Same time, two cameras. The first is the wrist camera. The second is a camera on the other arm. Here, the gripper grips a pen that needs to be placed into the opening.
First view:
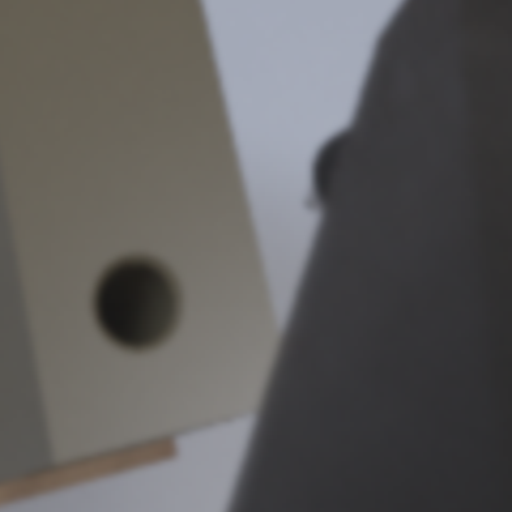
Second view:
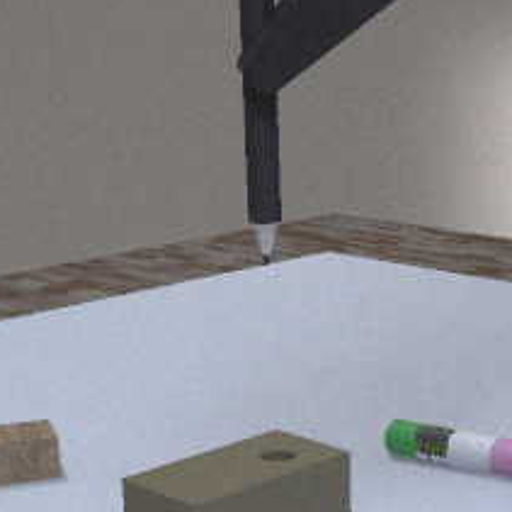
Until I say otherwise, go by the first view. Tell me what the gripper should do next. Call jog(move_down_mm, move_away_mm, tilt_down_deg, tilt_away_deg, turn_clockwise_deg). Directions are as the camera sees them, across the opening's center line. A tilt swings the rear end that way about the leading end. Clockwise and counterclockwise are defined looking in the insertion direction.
jog(0.6, -0.9, 1, 0, 0)
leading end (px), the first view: [308, 204]
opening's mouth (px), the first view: [138, 302]
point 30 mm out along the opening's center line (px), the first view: [242, 247]
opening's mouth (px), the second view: [278, 454]
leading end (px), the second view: [266, 265]
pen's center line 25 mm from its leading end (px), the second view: [262, 147]
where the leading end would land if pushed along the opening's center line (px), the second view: [273, 454]
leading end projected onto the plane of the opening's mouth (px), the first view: [143, 293]
